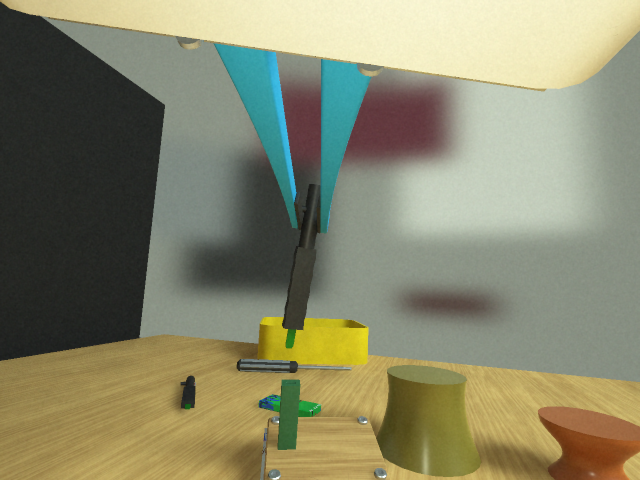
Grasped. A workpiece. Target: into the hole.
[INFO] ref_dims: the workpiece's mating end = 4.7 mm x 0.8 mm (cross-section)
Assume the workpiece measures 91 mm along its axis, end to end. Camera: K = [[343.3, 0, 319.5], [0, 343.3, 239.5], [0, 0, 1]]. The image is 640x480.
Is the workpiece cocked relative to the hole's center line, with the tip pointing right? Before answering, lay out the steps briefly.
Tip at [288, 348]
50 mm back along its center line: [304, 259]
If it were straight, that would be at [294, 259]
The difference has a component of 9.7 px right
At about 1.86 px/mm, that's 9.7 / 1.86 = 5.2 mm
Its tail end leans asin(5.2 / 50) = 6° that way, so its tip points left
Final answer: no

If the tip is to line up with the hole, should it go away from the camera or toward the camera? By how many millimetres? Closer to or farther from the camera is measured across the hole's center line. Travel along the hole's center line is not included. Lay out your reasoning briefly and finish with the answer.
Tip at [288, 348], hole at [290, 382]
Gap along the axis ≈ 21.6 mm
Pushed straight in, it lands at [286, 384]
Its miss has a component of 2.3 px toward the camera
Scale that way ≈ 0.98 px/mm
Offset = 2.3 / 0.98 = 2.3 mm
Final answer: away, 2.3 mm

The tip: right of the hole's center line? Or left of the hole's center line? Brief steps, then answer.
Tip at [288, 348], hole at [290, 382]
Gap along the axis ≈ 21.6 mm
Pushed straight in, it lands at [286, 384]
Its miss has a component of 4.1 px left
Scale that way ≈ 1.78 px/mm
Offset = 4.1 / 1.78 = 2.3 mm
Final answer: left

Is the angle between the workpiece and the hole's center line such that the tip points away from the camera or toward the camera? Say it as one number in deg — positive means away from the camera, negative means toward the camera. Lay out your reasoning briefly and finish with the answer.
If it were straight, the workpiece would be seen about 65° from end-on
It's seen about 69° from end-on
Its tail end leans 69 - 65 = 4° away from the camera, so its tip points toward the camera
Final answer: -4

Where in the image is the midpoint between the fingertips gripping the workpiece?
[310, 226]

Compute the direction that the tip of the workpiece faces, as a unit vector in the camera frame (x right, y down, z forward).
[-0.17, 0.98, 0.05]

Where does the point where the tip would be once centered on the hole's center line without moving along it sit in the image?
[293, 346]
